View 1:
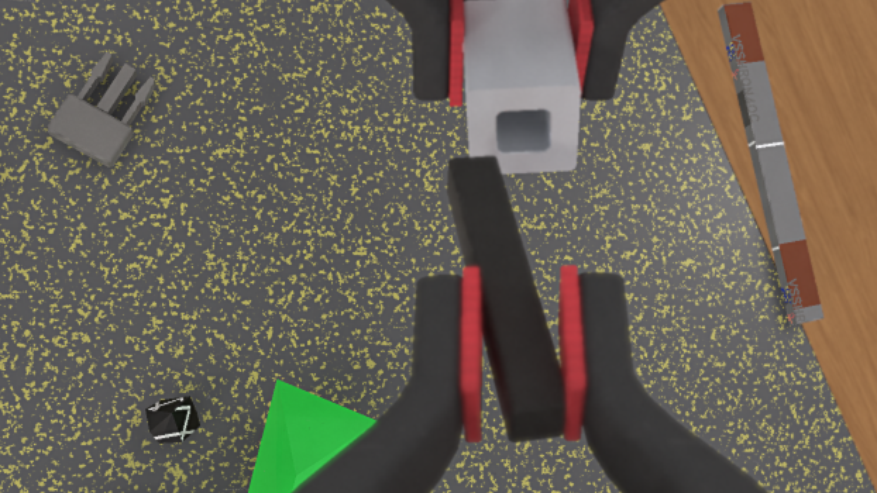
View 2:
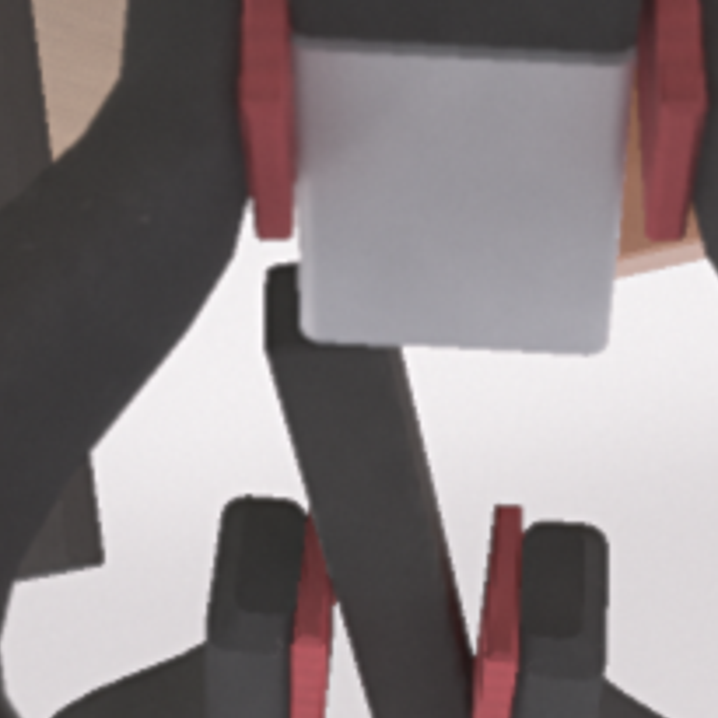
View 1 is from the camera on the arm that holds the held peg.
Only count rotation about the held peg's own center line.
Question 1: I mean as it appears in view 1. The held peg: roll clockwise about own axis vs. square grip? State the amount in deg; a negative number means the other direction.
5.8

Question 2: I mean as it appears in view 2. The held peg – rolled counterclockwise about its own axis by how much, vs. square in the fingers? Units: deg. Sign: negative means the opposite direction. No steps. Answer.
5.8

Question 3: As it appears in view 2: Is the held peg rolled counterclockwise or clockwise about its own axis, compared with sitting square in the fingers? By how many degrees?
Counterclockwise, 5.8°

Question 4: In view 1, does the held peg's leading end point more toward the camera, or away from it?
Away
